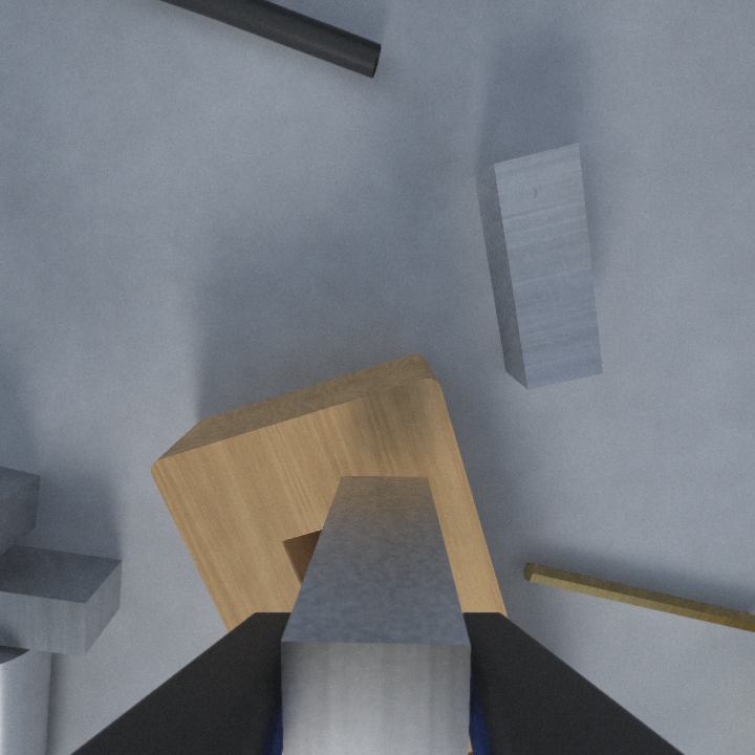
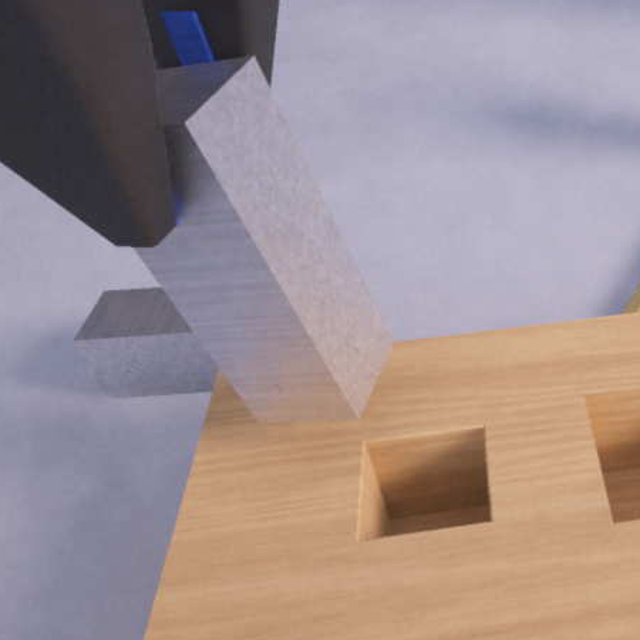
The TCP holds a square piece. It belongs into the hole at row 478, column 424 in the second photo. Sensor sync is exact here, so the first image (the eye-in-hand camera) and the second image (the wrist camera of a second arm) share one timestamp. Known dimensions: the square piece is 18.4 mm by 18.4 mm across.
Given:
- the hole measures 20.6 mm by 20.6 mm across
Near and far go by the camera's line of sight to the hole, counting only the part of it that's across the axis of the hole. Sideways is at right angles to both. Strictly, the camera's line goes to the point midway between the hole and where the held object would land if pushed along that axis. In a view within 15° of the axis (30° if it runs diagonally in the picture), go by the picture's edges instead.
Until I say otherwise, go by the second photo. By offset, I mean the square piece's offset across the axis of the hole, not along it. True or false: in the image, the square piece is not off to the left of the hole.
False
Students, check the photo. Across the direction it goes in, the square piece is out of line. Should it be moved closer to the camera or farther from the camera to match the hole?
Closer
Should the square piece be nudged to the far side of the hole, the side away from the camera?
No
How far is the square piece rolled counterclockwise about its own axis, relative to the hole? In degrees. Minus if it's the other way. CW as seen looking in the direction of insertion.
-18
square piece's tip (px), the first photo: (384, 517)
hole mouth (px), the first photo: (337, 564)
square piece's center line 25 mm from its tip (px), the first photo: (381, 580)
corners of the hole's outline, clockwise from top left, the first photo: (283, 541), (364, 518), (389, 587), (311, 608)
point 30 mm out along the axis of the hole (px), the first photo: (324, 673)
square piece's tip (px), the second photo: (328, 381)
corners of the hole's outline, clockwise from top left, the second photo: (364, 441), (482, 426), (491, 519), (358, 539)
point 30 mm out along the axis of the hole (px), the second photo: (390, 343)
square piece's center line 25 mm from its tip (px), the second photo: (260, 265)
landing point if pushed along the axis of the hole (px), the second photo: (341, 419)
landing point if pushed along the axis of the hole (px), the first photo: (383, 495)
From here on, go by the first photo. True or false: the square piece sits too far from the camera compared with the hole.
False
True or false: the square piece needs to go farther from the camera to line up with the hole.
True
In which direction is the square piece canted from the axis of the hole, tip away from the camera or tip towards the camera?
away
